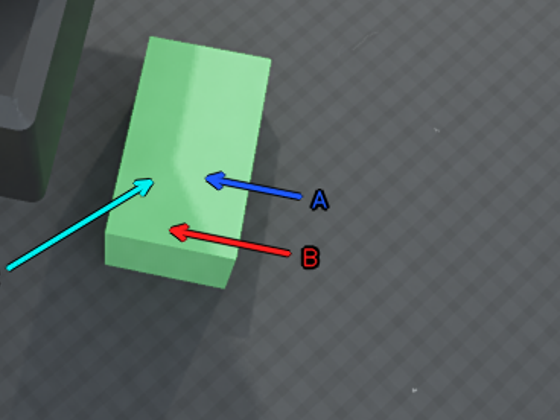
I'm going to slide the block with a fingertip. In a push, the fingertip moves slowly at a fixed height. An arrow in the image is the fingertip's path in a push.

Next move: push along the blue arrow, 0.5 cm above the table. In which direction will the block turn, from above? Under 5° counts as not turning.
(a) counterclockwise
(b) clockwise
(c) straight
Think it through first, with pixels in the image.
The push goes from (299, 196) to (208, 178).
In the image, it goes mostly left.
The center of mass is at (187, 162). Projected to the push's height, it's at (185, 174).
The push's line passes through the center of mass.
Pushing left, through the center of mass, slides it with almost no turn.
Answer: c
